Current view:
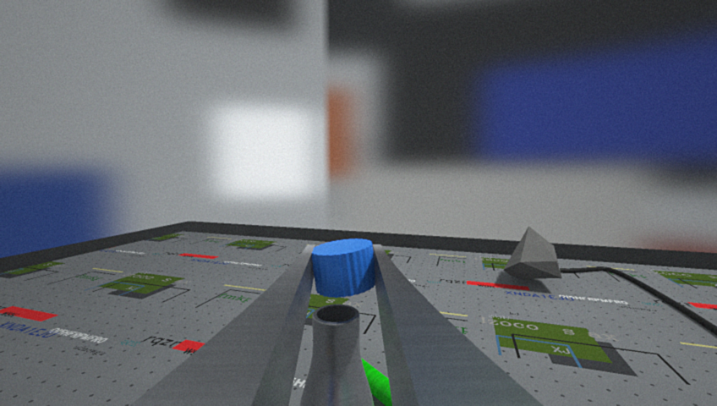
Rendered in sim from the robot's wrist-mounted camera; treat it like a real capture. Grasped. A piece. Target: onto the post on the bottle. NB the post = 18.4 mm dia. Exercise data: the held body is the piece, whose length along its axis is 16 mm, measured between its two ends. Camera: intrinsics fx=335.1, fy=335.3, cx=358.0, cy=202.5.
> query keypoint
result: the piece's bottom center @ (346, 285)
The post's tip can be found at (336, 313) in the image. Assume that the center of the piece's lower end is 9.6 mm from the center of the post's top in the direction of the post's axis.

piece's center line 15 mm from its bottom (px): (341, 248)
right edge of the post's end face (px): (359, 312)
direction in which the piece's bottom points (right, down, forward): [0.12, 0.99, 0.11]
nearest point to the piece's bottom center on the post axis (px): (336, 289)
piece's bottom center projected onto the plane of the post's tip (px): (346, 308)
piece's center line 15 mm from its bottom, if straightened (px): (346, 248)
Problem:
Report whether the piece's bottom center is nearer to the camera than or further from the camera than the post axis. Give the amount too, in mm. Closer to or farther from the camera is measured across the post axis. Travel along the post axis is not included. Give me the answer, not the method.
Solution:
further, 5 mm
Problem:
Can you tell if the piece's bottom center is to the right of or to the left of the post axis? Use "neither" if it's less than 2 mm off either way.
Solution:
right
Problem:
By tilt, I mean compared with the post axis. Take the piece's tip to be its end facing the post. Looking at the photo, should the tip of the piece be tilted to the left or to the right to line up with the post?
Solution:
To the left.
